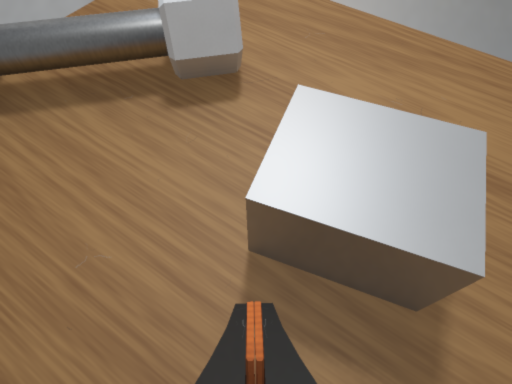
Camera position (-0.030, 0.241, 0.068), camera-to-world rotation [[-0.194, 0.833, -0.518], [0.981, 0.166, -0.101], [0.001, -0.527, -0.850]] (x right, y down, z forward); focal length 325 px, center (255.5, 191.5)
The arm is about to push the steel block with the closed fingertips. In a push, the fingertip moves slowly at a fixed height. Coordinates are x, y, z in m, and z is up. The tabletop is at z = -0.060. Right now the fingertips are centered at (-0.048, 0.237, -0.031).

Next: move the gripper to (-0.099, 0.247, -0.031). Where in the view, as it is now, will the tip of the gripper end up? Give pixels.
(308, 179)

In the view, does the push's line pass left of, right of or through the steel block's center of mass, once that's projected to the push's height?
Left of it

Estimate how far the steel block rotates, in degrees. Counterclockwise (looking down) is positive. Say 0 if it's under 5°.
-24
